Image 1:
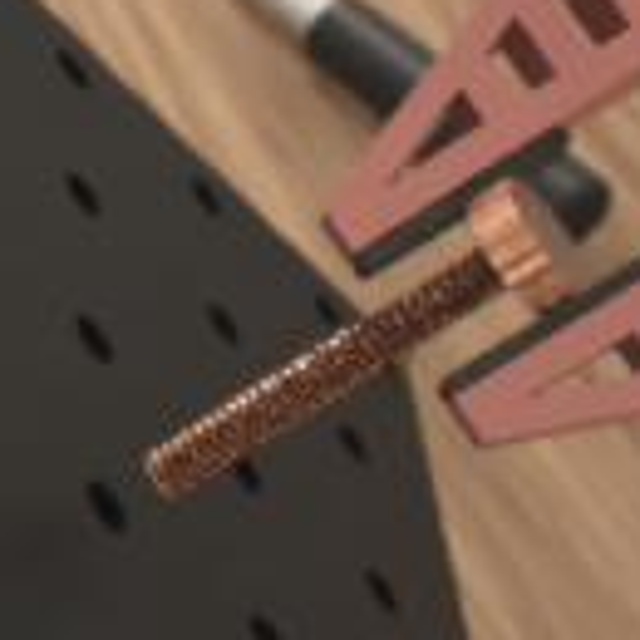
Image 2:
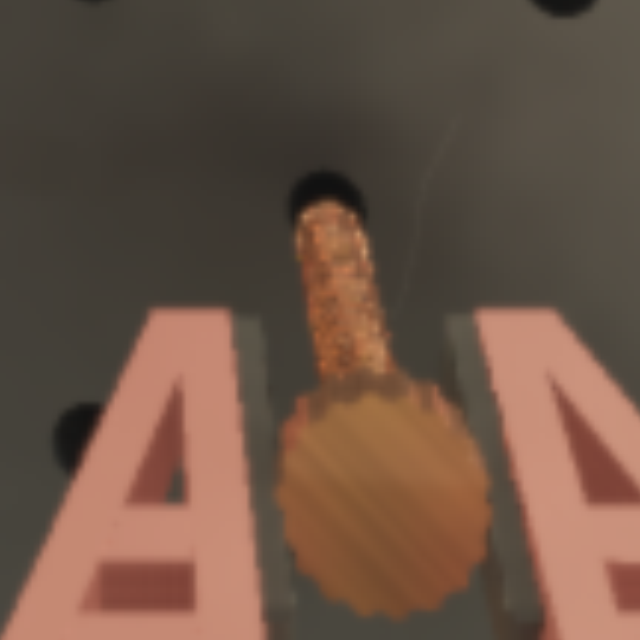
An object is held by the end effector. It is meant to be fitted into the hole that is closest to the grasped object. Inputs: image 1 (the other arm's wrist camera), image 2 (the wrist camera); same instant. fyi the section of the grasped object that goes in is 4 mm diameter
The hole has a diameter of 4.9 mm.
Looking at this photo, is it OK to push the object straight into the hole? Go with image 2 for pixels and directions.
Yes. It's lined up and straight, so guide it straight in.
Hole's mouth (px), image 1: [107, 506]
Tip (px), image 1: [158, 477]
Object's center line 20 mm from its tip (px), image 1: [384, 336]
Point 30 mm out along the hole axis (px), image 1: [446, 295]
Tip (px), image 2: [329, 236]
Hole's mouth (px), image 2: [326, 210]
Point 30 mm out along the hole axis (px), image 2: [371, 430]
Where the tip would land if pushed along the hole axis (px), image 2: [323, 207]
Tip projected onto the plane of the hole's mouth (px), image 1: [107, 509]
